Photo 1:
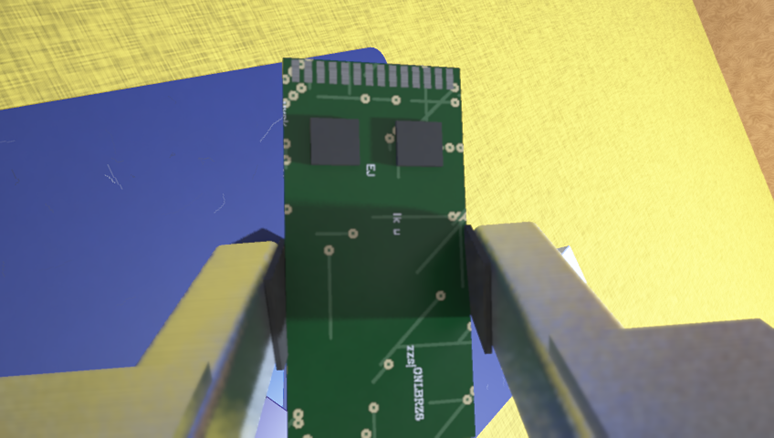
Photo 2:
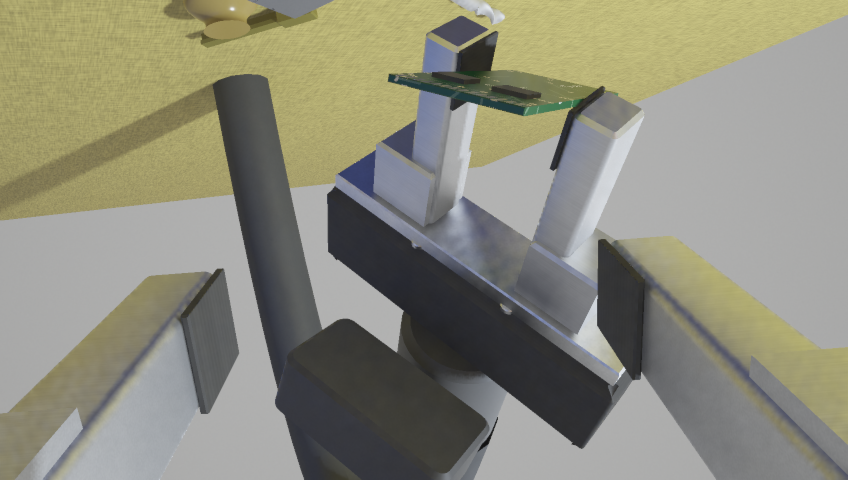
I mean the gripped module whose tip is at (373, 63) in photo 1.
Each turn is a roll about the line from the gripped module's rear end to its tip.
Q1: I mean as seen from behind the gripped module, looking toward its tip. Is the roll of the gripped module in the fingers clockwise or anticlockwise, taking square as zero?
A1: clockwise
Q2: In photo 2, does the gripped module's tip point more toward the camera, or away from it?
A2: toward
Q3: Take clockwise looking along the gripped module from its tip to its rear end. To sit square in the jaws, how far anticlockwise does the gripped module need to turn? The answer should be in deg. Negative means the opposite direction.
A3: -14
